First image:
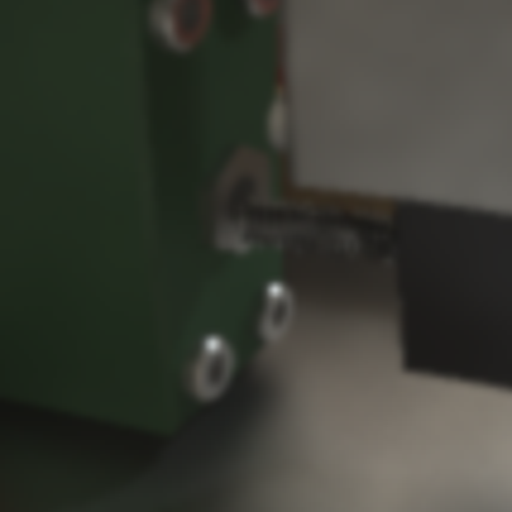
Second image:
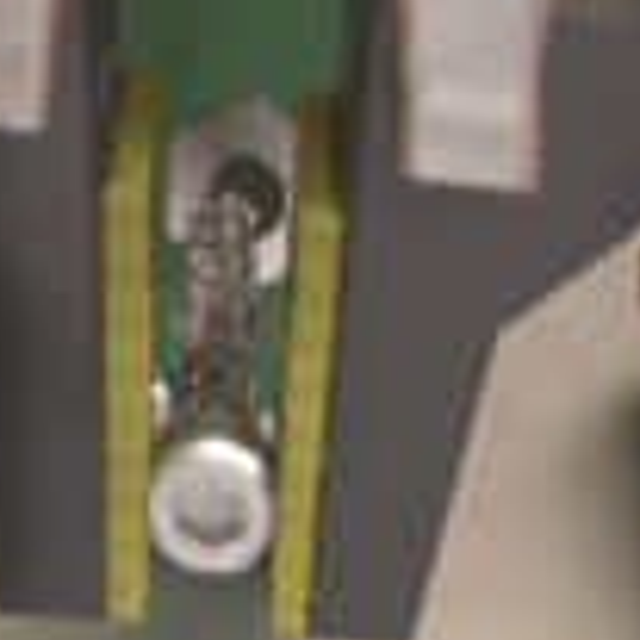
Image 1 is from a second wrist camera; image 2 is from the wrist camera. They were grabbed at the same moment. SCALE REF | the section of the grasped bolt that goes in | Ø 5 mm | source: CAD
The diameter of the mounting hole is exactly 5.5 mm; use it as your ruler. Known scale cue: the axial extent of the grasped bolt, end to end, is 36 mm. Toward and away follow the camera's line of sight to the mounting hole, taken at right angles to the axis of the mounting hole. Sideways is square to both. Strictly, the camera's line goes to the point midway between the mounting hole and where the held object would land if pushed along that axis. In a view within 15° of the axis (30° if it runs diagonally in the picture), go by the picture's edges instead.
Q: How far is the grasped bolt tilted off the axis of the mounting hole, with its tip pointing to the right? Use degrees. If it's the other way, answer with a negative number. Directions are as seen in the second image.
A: -5
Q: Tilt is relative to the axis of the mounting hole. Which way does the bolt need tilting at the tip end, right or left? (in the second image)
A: Right
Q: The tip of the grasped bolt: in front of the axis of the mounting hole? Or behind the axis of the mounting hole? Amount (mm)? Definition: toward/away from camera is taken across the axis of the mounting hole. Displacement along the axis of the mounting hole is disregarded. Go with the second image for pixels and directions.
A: Behind, 1.9 mm
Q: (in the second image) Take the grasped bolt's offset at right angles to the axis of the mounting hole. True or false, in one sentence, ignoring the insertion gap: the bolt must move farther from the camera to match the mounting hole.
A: False, it must not move farther from the camera.
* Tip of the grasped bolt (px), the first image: [247, 221]
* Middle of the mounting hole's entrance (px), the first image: [242, 199]
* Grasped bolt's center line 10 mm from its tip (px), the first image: [338, 231]
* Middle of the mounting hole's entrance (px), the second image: [247, 198]
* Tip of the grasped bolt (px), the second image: [221, 228]
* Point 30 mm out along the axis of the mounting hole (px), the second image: [193, 414]
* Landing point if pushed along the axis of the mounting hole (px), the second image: [224, 220]
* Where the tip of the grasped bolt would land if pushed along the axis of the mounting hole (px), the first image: [235, 219]
